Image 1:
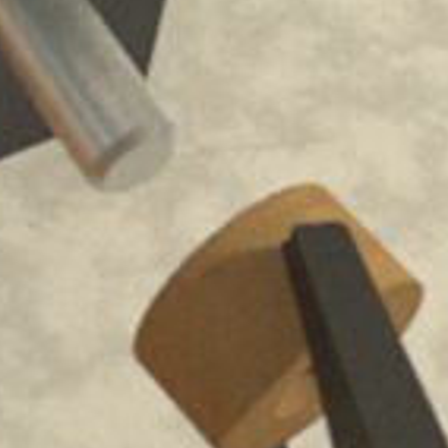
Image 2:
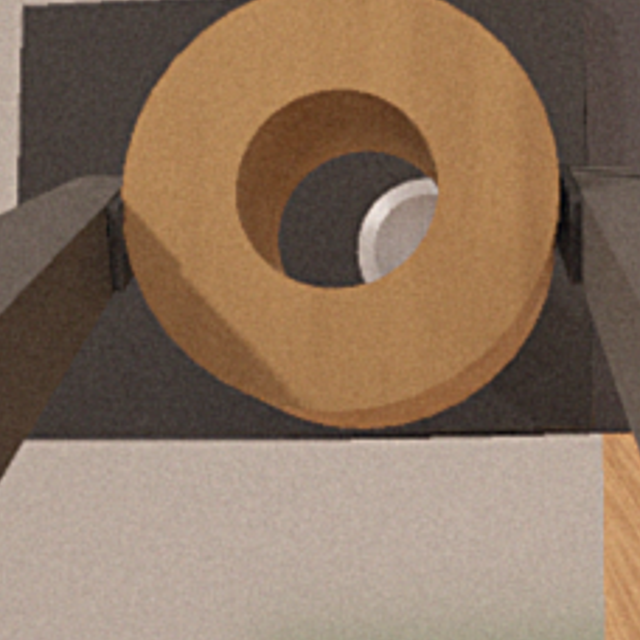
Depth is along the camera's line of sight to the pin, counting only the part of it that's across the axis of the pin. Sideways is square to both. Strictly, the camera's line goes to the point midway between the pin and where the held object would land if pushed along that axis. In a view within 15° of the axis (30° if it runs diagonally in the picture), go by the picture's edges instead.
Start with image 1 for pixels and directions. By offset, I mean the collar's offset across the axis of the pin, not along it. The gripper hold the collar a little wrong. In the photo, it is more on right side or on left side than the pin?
Right side
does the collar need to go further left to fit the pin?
yes
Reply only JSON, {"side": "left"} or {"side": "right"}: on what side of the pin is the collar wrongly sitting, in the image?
{"side": "right"}
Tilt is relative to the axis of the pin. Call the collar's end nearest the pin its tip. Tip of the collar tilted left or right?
Left
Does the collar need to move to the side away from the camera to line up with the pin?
Yes
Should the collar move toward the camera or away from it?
away
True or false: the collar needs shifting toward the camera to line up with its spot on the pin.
False
